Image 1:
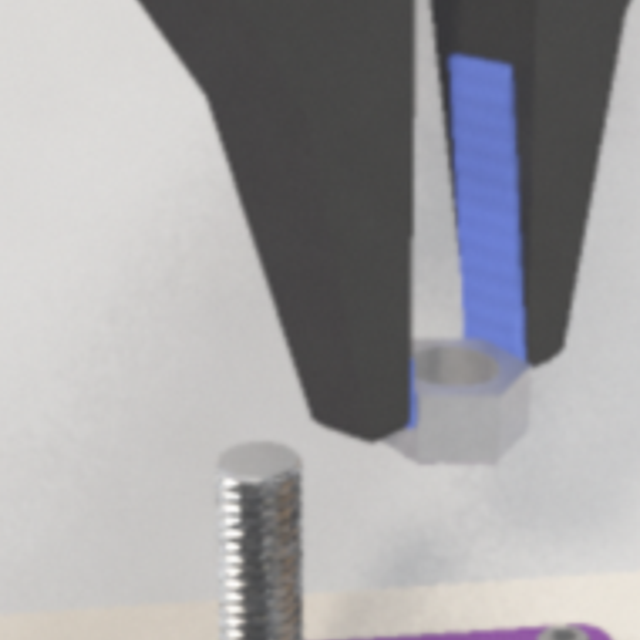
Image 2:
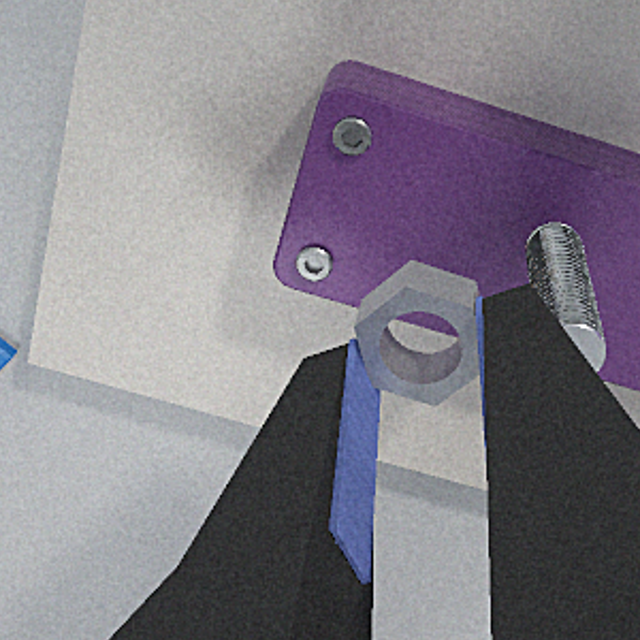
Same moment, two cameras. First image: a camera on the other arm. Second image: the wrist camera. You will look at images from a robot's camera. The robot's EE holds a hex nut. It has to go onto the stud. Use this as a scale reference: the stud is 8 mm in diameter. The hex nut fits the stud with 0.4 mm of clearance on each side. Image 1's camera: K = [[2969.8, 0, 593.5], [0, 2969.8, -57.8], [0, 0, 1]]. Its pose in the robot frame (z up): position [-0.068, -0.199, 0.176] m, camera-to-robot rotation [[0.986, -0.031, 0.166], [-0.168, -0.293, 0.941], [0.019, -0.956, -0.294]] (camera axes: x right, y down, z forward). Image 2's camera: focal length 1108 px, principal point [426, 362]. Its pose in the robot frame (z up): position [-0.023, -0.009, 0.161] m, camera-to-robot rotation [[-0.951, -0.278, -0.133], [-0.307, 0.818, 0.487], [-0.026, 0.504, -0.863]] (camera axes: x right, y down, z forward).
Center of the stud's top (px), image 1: [258, 459]
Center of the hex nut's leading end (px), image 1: [448, 434]
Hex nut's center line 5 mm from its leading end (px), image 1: [451, 384]
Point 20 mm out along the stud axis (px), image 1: [255, 256]
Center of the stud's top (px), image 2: [572, 354]
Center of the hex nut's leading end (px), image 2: [425, 318]
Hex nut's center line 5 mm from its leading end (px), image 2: [422, 340]
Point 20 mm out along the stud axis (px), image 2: [590, 455]
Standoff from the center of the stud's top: 1 mm
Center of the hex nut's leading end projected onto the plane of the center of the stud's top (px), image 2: [426, 313]
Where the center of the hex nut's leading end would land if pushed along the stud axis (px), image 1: [448, 446]
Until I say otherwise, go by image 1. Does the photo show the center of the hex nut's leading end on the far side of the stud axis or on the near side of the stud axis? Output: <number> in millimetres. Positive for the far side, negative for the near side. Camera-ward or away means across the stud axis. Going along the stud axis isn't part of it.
2
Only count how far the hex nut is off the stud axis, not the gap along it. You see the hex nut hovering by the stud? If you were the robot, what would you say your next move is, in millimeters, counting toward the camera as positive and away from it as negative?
+2 mm
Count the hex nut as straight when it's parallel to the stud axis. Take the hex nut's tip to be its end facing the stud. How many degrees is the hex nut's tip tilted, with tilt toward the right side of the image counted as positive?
-3°
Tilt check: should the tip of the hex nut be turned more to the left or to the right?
right
